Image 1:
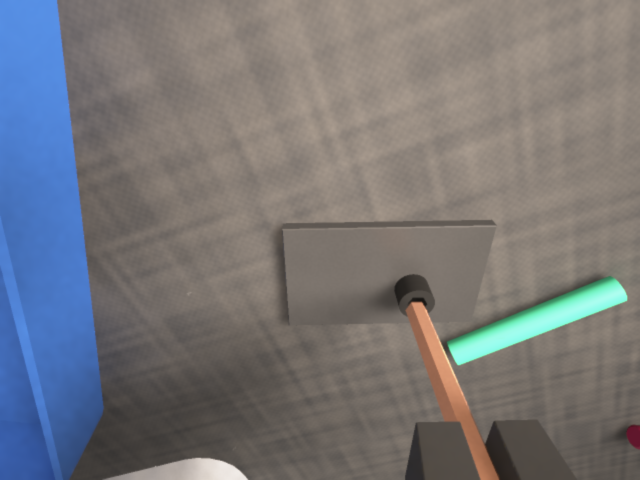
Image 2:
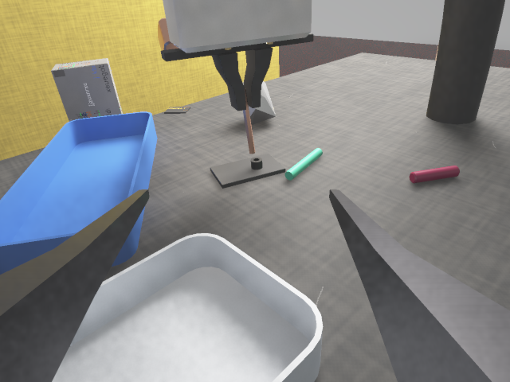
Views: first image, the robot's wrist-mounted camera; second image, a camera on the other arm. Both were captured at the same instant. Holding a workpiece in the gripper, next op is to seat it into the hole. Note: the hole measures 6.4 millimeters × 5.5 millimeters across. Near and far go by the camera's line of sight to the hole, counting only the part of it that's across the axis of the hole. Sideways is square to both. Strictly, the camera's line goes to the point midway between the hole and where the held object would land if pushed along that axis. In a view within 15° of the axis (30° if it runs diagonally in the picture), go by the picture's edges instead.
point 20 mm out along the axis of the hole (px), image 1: [435, 356]
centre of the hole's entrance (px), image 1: [417, 304]
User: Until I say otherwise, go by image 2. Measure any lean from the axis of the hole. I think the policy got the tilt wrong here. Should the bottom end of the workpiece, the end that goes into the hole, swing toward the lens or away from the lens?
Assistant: away
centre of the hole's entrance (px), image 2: [256, 159]
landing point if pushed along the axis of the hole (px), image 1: [411, 296]
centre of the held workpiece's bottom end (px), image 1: [415, 309]
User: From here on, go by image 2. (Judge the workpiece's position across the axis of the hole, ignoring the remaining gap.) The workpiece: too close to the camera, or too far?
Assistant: Too far
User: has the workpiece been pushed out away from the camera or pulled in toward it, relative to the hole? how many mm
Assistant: pushed out away from the camera, 2.3 mm
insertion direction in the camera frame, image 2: [0.06, 0.85, 0.52]
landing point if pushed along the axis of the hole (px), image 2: [252, 158]
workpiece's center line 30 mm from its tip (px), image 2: [247, 121]
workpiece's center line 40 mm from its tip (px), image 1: [462, 427]
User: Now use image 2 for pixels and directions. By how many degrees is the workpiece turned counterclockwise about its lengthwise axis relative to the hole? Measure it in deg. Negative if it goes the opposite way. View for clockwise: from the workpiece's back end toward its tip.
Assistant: 0
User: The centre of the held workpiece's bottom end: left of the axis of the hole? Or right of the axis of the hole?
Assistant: left
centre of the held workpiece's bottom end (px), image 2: [252, 153]
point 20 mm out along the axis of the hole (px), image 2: [255, 139]
